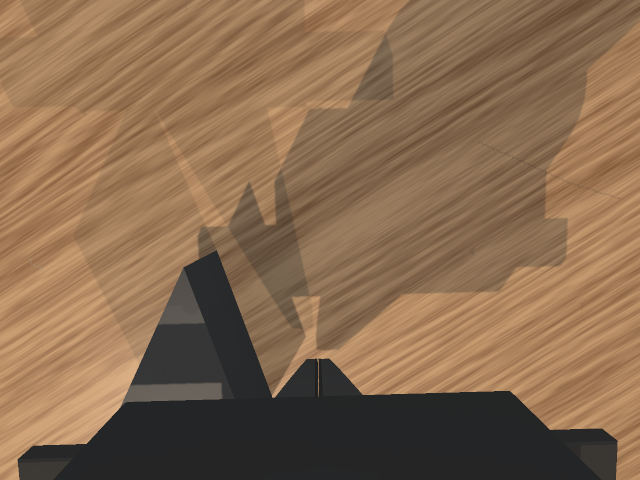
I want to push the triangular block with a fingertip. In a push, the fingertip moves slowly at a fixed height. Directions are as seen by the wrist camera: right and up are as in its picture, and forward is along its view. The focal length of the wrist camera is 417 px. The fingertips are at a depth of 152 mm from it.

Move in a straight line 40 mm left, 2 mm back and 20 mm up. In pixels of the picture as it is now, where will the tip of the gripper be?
(206, 313)

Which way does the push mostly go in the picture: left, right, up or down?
left

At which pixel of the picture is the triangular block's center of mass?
(199, 367)

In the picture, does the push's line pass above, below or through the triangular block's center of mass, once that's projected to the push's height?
Above it

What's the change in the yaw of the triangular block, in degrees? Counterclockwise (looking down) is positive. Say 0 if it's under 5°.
24
